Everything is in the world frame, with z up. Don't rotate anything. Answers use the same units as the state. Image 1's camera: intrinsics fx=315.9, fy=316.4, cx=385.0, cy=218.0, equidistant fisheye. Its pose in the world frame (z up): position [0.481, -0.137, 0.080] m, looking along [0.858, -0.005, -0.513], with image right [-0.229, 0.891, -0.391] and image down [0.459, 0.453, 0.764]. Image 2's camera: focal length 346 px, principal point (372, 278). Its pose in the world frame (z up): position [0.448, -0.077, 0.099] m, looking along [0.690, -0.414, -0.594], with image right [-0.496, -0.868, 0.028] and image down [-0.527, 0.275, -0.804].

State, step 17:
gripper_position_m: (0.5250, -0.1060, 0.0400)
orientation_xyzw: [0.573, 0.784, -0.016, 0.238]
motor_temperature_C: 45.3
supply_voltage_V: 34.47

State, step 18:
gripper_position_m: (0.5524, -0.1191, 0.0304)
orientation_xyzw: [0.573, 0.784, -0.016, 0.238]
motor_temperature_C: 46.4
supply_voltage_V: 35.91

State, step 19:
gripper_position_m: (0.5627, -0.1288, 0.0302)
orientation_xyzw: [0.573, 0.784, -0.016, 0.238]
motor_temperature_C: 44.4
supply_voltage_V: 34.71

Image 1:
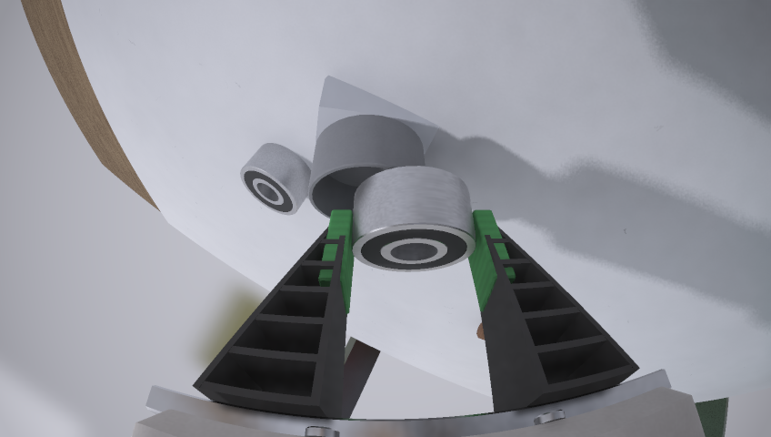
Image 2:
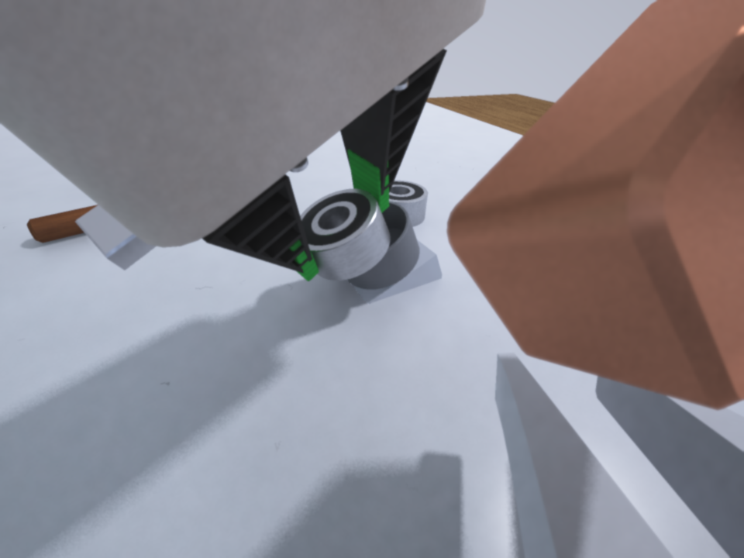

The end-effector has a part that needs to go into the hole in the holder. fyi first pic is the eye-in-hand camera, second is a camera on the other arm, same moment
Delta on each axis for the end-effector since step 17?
(0.0377, -0.0228, -0.0098)

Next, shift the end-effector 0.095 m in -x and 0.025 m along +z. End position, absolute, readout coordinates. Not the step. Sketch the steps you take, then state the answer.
Now at (0.5627, -0.1288, 0.0302)
Move by (-0.0950, 0.0000, 0.0250)
x: 0.5627 - 0.0950 = 0.4677
y: -0.1288 + 0.0000 = -0.1288
z: 0.0302 + 0.0250 = 0.0552
So: (0.4677, -0.1288, 0.0552)
